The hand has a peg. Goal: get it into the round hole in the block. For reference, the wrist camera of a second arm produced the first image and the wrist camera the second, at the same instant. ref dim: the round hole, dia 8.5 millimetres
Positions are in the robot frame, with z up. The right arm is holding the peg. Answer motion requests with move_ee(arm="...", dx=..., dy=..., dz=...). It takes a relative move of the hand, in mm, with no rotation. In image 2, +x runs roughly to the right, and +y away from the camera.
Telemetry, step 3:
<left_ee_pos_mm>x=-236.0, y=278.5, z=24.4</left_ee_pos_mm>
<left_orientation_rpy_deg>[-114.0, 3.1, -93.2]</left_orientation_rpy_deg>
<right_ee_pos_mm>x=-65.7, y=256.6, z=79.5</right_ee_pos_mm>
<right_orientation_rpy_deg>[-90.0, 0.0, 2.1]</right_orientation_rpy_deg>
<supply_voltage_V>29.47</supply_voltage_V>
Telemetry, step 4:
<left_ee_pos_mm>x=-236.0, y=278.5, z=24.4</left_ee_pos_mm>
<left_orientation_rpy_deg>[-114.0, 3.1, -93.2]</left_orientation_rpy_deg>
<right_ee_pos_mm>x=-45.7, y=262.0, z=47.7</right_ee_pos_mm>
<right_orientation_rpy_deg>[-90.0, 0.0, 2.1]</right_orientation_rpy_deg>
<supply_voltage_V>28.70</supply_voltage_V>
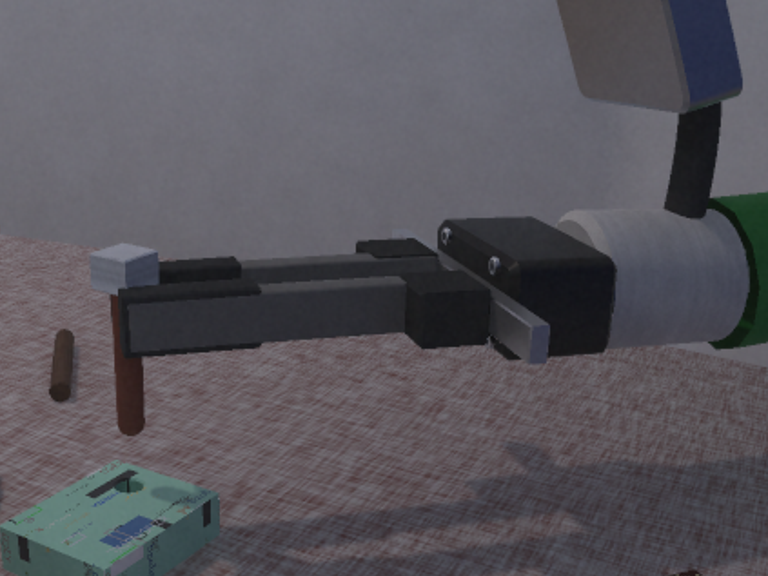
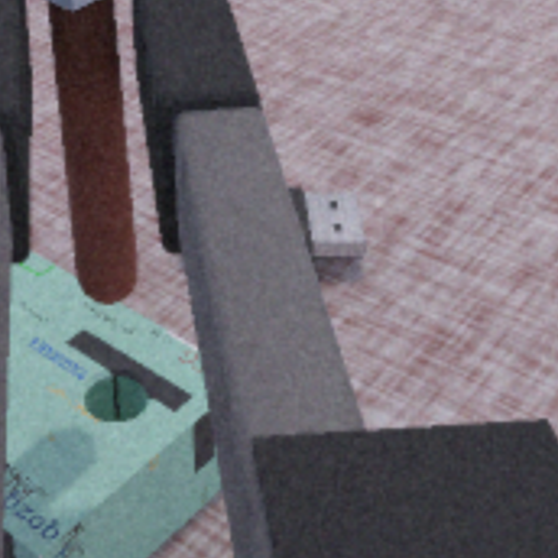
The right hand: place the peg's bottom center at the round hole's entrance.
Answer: move_ee(arm="right", dx=-0.2, dy=1.3, dz=-16.2)
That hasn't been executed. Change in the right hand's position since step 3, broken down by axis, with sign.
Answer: x=20.0, y=5.4, z=-31.8
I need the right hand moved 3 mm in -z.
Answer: move_ee(arm="right", dx=0.0, dy=0.0, dz=-3.0)
